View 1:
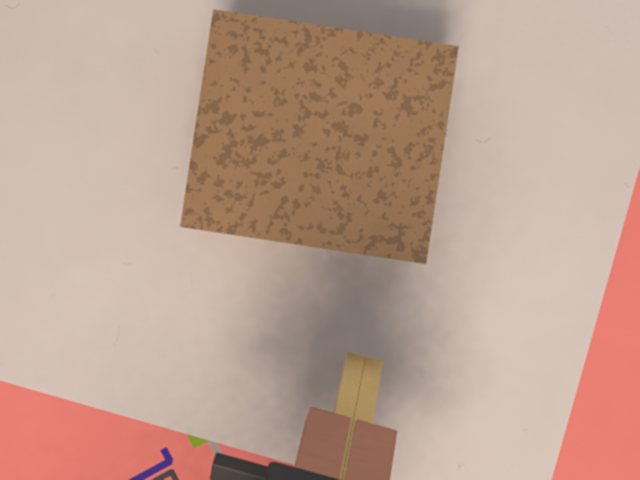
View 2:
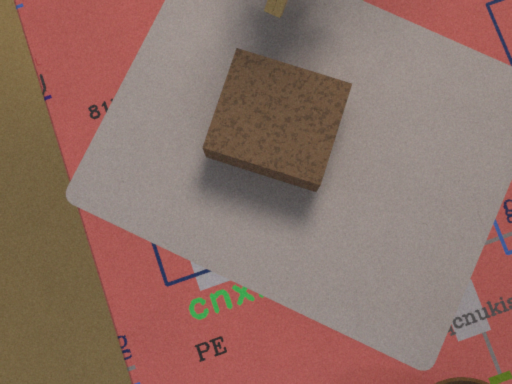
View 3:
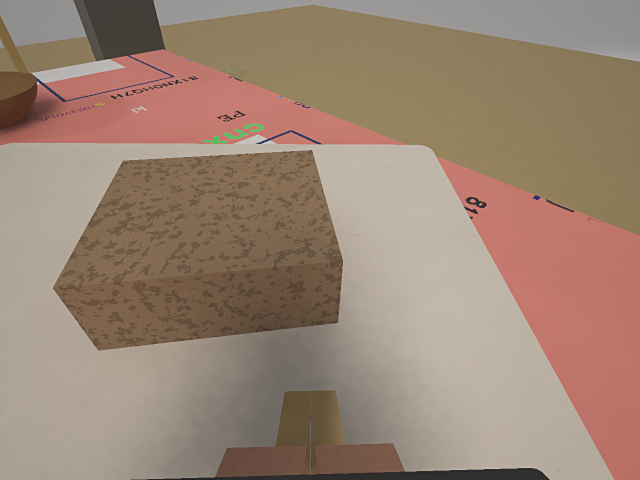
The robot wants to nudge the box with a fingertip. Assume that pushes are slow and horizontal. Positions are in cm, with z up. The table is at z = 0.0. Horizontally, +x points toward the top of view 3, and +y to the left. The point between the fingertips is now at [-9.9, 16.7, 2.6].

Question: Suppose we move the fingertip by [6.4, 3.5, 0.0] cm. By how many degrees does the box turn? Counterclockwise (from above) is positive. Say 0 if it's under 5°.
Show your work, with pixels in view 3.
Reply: The push goes from [310, 405] to [236, 265].
In view 3, it goes mostly up.
The center of mass is at [221, 235]. Projected to the push's height, it's at [220, 228].
The push's line passes through the center of mass.
Pushing up, through the center of mass, slides it with almost no turn.
Answer: 0
